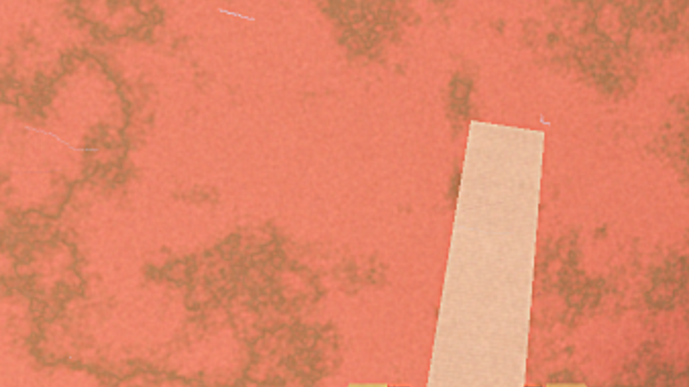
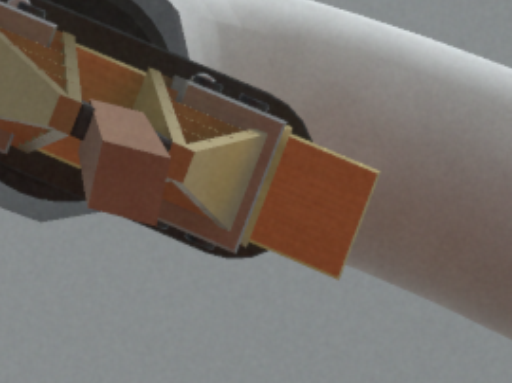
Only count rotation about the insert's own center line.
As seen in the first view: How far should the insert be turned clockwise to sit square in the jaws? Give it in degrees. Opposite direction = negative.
-9
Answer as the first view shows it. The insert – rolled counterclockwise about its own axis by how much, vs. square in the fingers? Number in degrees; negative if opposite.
-9
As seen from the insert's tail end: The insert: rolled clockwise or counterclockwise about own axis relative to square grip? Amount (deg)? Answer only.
Clockwise, 9°
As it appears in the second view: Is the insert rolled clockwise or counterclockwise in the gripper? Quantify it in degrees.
Counterclockwise, 9°
